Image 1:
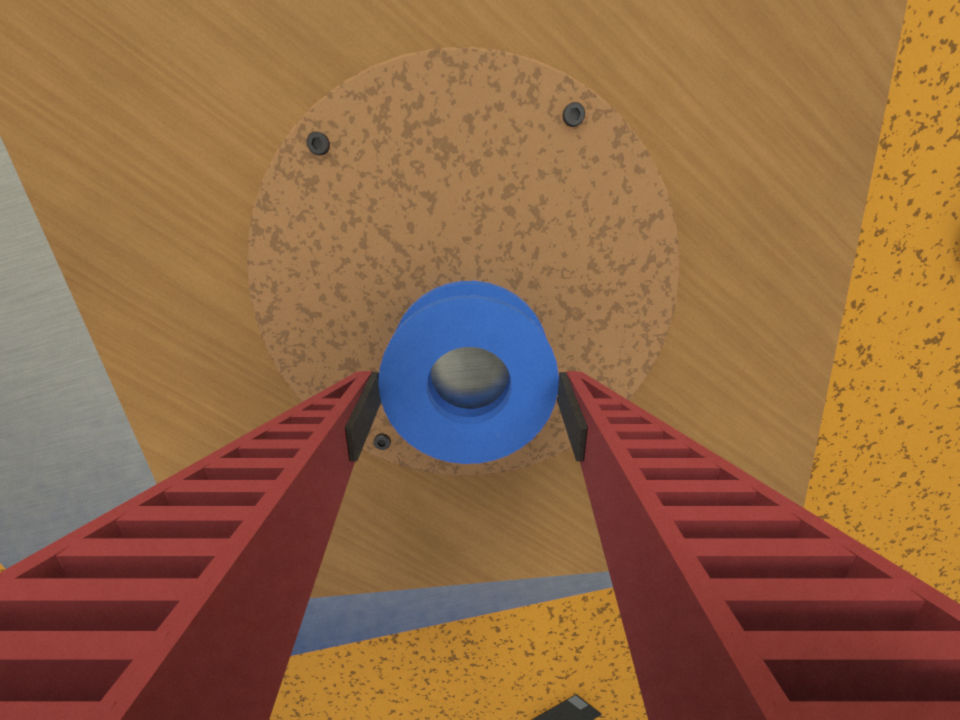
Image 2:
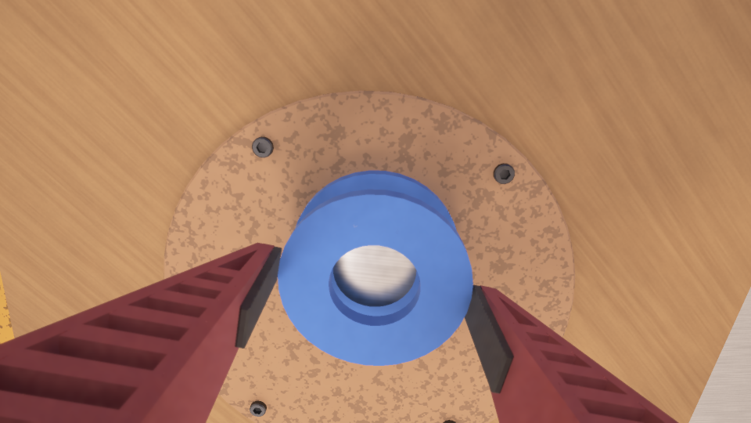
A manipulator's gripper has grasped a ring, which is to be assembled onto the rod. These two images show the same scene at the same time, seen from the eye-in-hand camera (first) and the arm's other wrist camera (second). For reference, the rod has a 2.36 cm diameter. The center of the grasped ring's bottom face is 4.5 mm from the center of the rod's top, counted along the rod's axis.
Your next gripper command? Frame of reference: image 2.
It's lined up and straight, so guide it straight on.
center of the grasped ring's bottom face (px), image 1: (469, 380)
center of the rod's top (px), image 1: (470, 374)
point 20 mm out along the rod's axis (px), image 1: (469, 405)
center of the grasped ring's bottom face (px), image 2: (375, 278)
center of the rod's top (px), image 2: (374, 270)
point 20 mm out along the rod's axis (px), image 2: (372, 309)
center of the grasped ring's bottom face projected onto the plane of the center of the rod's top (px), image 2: (375, 270)
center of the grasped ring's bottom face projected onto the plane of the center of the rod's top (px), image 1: (469, 374)
